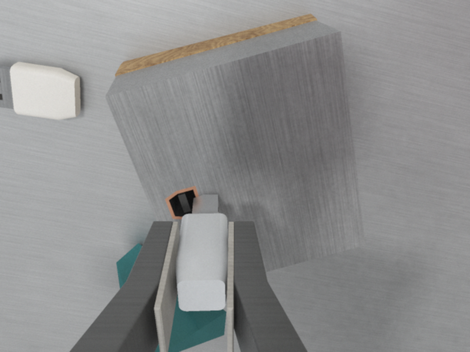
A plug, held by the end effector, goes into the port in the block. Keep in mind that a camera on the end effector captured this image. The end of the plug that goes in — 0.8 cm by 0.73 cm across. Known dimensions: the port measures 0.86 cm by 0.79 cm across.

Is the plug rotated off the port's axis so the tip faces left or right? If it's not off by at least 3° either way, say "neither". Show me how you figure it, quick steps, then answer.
Tip at [206, 205]
30 mm back along its center line: [202, 272]
If it were straight, that would be at [213, 271]
The difference has a component of 10.6 px left
At about 4.21 px/mm, that's 10.6 / 4.21 = 2.5 mm
Its tail end leans asin(2.5 / 30) = 5° that way, so its tip points right
Final answer: right
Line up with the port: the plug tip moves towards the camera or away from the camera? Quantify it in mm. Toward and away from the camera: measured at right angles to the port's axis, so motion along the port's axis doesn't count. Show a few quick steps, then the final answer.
Tip at [206, 205], port at [184, 204]
Gap along the axis ≈ 0.5 mm
Pushed straight in, it lands at [206, 204]
Its miss has a component of 1.5 px away from the camera
Scale that way ≈ 2.82 px/mm
Offset = 1.5 / 2.82 = 0.5 mm
Final answer: towards, 0.5 mm
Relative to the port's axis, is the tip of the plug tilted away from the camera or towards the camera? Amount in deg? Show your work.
Tip at [206, 205]
30 mm back along its center line: [202, 272]
If it were straight, that would be at [213, 271]
The difference has a component of 0.6 px away from the camera
At about 3.26 px/mm, that's 0.6 / 3.26 = 0.2 mm
Its tail end leans asin(0.2 / 30) = 0° that way
Final answer: 0°
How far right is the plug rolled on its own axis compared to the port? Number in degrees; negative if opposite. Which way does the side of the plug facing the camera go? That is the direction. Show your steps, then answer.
Across its tip, its midline runs from [194, 205] to [218, 205]
Matched to the port, that would run from [194, 208] to [217, 202]
So it's rolled about 14° right
Final answer: 14
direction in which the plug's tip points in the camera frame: [-0.03, -0.47, 0.88]
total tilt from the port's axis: 5°
